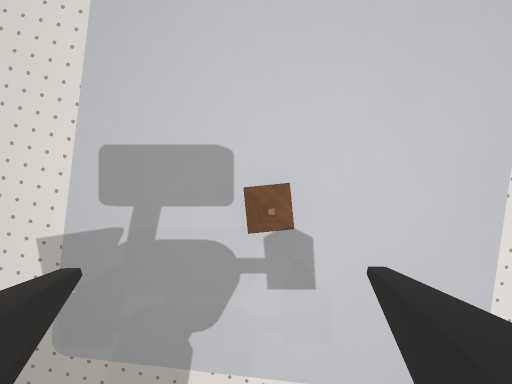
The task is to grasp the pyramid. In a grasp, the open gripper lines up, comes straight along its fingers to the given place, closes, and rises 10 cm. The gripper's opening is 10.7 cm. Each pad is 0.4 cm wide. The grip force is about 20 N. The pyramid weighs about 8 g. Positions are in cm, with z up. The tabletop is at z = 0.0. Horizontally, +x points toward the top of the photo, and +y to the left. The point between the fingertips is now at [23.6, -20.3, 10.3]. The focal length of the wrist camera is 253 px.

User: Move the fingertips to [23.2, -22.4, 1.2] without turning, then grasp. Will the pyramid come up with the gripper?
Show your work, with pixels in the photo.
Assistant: Open fingertips: [193, 234] and [339, 234]
Their height above the table: 1.2 cm
Way in: clear.
Between the pads: nothing. They close 0.6 cm short of it.
Answer: No.

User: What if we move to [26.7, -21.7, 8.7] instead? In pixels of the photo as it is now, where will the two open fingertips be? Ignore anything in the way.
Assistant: [138, 187] and [383, 187]

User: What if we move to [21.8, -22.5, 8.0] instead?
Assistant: [161, 292] and [390, 290]

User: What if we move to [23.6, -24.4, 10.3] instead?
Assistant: [191, 270] and [473, 269]

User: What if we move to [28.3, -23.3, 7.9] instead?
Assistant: [178, 152] and [406, 153]

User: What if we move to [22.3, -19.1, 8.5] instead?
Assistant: [81, 286] and [321, 284]

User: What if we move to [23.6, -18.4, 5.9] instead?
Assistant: [99, 244] and [296, 244]

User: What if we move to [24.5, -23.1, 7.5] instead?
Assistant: [178, 233] and [398, 233]
